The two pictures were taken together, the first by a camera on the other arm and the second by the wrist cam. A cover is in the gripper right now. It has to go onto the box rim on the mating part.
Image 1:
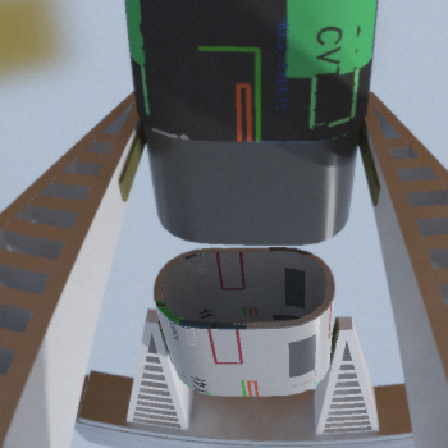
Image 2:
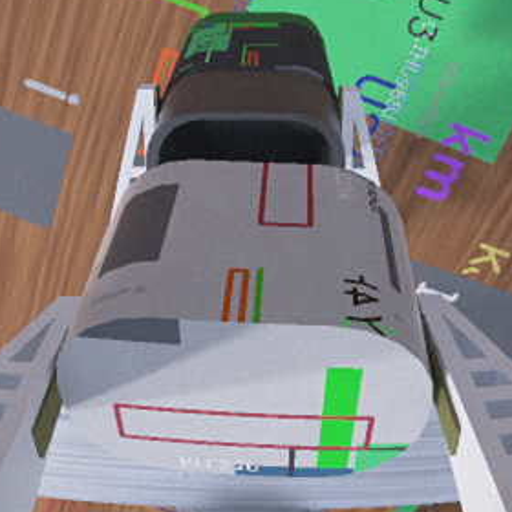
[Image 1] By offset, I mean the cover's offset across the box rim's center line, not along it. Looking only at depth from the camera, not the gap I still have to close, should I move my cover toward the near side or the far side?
Toward the near side.

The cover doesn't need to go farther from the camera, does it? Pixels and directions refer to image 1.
No, it doesn't.

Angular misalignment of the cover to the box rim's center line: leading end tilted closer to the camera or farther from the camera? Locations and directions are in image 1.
Farther

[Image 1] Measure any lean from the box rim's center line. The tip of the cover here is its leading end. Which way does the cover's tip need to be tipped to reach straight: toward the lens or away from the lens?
Toward the lens, by 4°.

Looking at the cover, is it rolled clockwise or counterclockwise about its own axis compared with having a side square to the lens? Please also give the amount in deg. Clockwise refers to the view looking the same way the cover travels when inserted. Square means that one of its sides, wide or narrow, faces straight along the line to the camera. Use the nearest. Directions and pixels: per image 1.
Counterclockwise, 6°

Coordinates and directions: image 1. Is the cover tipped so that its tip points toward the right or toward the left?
Its tip points toward the left.

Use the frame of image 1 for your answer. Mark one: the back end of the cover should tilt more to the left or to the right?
left

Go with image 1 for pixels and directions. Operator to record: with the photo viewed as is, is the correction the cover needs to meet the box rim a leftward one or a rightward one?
Rightward

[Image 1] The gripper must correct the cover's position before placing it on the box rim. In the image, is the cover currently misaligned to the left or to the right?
To the left

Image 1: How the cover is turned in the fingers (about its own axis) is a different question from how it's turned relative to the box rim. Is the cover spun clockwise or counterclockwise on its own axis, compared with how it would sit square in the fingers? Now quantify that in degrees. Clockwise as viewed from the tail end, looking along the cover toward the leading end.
Clockwise, 2°

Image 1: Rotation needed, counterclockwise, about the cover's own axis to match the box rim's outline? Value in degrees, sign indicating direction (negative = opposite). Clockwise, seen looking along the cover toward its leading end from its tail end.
1

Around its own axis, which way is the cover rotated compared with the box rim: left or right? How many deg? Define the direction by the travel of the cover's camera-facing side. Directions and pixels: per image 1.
Right, 1°
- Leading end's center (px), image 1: [243, 284]
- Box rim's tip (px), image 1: [253, 205]
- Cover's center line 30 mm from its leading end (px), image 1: [250, 351]
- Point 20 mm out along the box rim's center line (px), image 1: [254, 267]
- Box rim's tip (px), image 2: [245, 167]
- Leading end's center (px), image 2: [257, 241]
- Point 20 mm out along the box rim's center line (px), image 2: [241, 221]
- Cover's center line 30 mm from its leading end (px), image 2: [243, 390]
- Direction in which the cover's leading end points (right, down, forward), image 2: [0.02, -0.49, 0.87]
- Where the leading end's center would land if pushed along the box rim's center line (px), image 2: [260, 155]
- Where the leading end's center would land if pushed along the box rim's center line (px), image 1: [239, 197]
